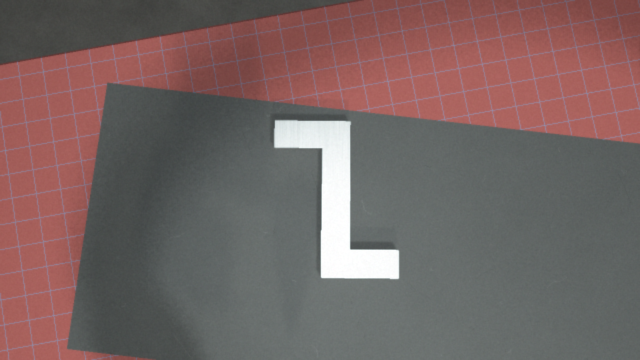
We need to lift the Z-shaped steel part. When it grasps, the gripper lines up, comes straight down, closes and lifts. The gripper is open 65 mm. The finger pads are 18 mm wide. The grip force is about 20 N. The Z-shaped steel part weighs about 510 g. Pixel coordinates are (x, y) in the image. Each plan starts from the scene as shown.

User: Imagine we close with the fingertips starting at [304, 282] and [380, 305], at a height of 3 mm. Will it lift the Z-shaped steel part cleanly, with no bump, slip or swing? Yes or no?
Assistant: No

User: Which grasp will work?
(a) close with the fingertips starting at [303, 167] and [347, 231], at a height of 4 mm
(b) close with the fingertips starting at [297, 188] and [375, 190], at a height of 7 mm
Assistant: (b)

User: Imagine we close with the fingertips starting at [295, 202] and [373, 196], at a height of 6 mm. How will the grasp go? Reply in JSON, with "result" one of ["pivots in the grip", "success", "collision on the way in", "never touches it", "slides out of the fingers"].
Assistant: {"result": "success"}

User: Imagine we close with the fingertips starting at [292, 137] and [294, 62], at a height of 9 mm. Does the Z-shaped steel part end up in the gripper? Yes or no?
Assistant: No

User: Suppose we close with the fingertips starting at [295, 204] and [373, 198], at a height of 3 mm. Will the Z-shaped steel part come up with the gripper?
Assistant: Yes

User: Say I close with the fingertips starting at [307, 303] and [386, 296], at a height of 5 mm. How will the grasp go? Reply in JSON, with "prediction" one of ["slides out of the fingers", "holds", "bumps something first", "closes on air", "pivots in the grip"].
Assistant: {"prediction": "closes on air"}

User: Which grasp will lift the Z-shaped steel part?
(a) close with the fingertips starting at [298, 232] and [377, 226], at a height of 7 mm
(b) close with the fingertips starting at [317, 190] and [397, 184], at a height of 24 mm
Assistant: (a)
